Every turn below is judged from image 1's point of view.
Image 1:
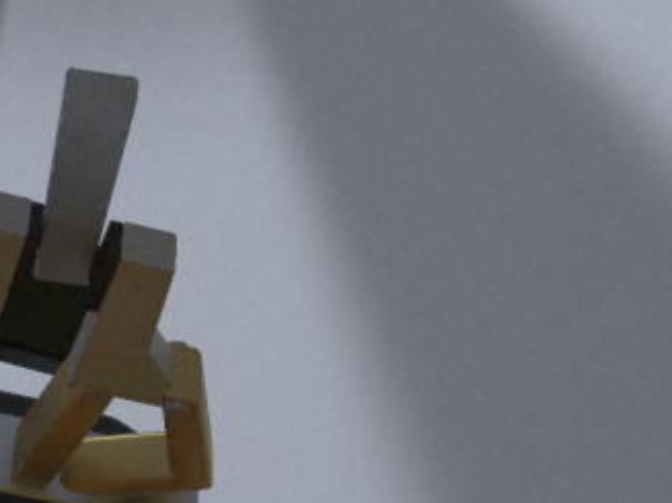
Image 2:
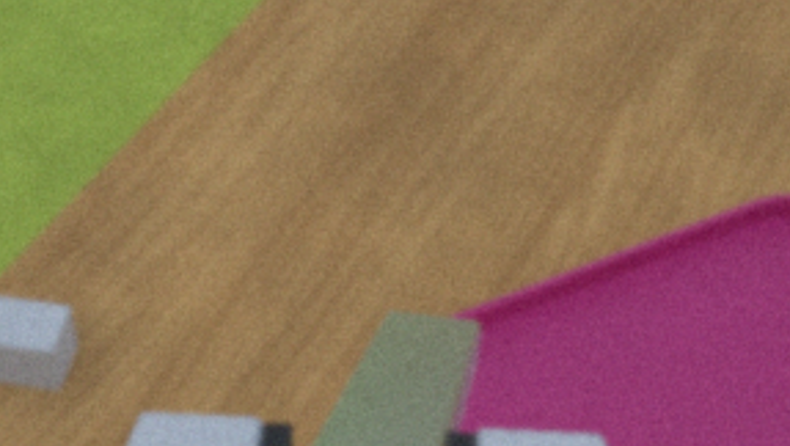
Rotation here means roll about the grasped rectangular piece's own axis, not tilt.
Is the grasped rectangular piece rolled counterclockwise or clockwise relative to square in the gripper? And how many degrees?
counterclockwise, 3.0°
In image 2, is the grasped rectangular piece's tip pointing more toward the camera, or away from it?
away
